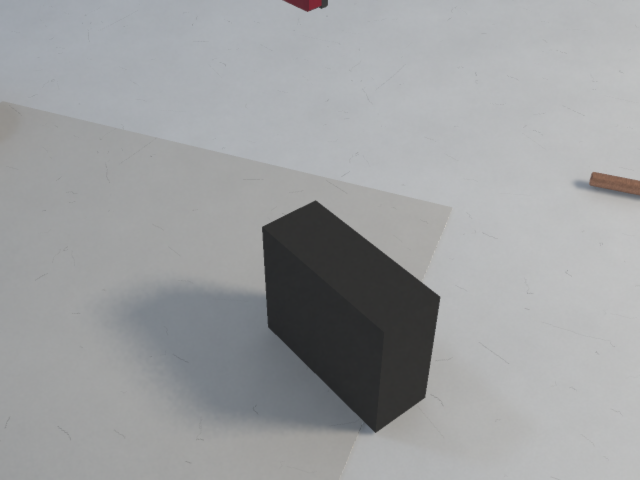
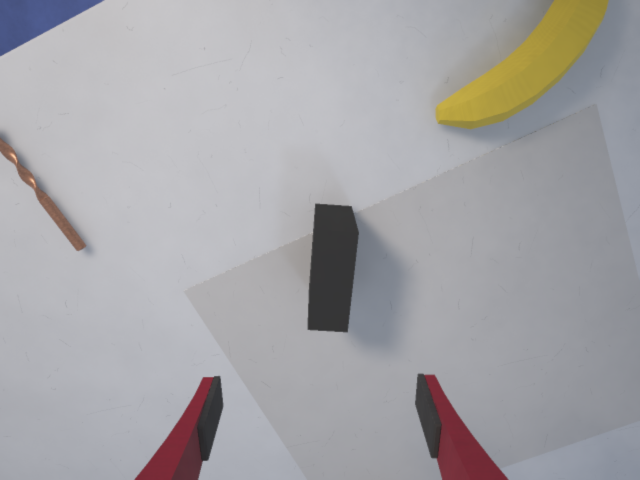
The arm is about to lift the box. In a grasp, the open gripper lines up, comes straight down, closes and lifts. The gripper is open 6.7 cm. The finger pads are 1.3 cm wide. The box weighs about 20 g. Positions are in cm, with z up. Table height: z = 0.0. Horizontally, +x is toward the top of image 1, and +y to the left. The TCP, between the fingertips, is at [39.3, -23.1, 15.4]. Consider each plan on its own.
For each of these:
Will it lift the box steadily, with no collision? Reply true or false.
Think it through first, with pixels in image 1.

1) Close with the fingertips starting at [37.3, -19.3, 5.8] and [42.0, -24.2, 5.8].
Open fingertips: [265, 292] and [410, 199]
Their height above the table: 5.8 cm
Way in: clear.
Between the pads: nothing. They close 0.6 cm short of it.
Answer: false

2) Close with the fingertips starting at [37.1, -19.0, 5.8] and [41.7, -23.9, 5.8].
Open fingertips: [255, 298] and [402, 204]
Their height above the table: 5.8 cm
Way in: clear.
Between the pads: nothing. They close 0.6 cm short of it.
Answer: false

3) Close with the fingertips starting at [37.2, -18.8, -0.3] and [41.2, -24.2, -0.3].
Open fingertips: [260, 415] and [400, 332]
Their height above the table: -0.3 cm
Way in: a finger hits the table at [268, 422].
Answer: false
